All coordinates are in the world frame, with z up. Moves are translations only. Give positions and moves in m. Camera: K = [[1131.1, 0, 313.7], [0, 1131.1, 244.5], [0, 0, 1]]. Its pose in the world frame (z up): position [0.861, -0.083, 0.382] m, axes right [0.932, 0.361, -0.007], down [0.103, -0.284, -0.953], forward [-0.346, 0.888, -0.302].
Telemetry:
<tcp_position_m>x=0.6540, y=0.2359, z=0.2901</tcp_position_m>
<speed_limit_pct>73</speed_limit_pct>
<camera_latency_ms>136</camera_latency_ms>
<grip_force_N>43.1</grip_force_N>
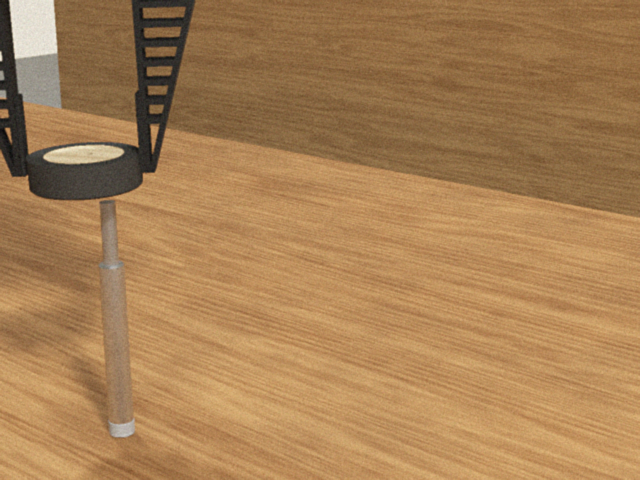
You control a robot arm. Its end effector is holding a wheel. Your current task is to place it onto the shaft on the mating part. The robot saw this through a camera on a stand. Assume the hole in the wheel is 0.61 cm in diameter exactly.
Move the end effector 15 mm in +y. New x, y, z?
x=0.6540, y=0.2509, z=0.2901
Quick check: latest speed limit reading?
73%
